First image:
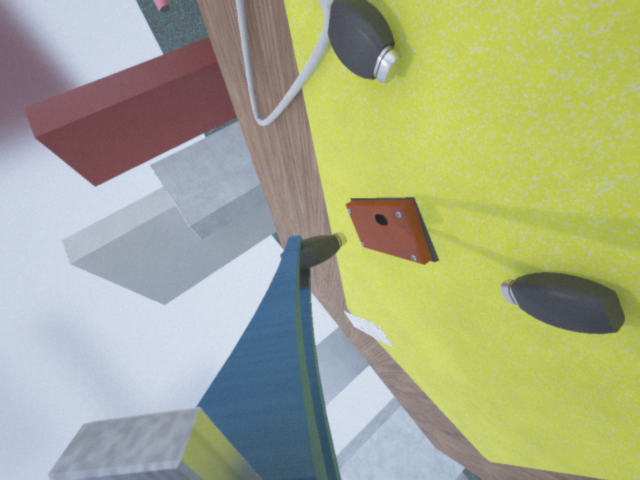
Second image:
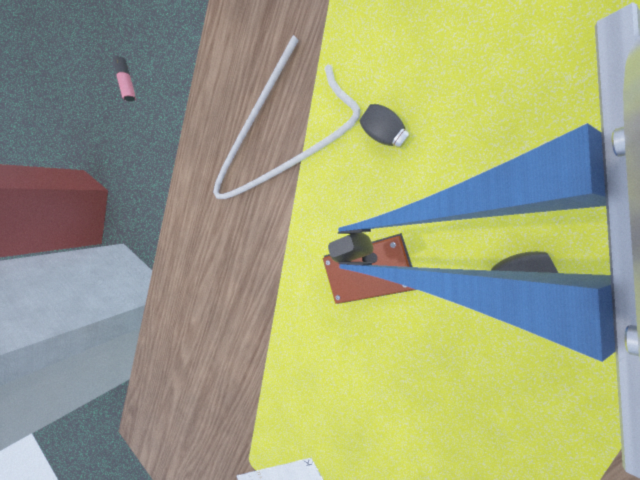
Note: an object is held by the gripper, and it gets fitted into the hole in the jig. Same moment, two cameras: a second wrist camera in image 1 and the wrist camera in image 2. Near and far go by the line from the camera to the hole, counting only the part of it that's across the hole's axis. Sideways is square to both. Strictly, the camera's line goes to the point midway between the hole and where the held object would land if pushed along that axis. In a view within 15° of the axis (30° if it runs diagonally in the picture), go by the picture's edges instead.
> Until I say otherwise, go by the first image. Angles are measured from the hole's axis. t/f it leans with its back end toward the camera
true
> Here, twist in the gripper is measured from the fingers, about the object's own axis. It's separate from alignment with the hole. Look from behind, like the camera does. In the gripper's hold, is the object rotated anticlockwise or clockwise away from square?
It's rotated anticlockwise by 18 degrees.
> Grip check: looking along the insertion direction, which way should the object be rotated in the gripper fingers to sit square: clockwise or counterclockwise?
Clockwise
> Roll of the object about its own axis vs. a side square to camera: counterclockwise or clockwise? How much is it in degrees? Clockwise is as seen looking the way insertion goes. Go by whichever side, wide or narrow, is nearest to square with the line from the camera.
Clockwise, 13°
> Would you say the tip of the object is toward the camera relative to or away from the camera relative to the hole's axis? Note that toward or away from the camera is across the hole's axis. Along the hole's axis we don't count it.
Toward
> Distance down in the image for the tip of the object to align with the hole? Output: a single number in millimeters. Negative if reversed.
4
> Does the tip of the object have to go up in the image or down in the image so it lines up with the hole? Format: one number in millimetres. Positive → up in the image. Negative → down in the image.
-4
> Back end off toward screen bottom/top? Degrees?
Toward screen top, 7°
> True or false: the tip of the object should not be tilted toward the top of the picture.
False
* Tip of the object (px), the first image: (341, 237)
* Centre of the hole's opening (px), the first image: (381, 219)
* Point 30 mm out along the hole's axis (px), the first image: (347, 240)
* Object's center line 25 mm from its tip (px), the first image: (305, 253)
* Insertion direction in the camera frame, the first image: [0.82, -0.49, 0.30]
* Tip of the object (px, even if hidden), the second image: (364, 249)
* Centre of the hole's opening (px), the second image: (369, 258)
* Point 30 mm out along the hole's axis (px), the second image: (356, 264)
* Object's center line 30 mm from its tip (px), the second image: (346, 247)
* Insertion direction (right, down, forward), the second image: [0.48, -0.07, 0.87]
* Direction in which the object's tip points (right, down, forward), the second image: [0.49, 0.08, 0.87]
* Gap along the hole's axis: 38 mm
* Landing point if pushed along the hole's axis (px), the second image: (379, 245)
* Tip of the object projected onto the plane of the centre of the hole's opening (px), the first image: (387, 209)
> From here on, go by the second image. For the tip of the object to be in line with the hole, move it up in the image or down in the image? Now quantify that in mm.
Down, 7 mm
